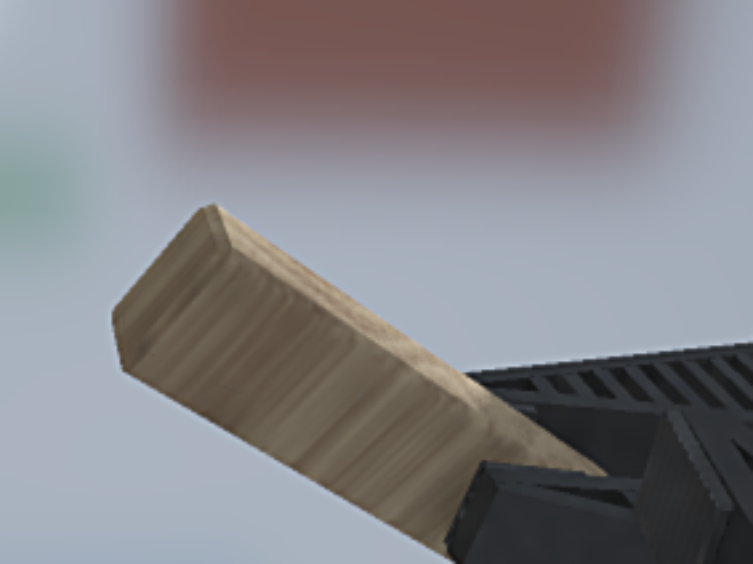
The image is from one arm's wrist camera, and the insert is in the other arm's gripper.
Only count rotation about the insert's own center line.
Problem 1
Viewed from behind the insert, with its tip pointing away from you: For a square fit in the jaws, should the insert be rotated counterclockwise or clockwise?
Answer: Clockwise
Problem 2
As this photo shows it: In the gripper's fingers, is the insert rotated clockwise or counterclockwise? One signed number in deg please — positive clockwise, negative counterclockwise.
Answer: 5
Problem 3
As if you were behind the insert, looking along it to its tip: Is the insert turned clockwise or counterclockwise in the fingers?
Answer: Counterclockwise
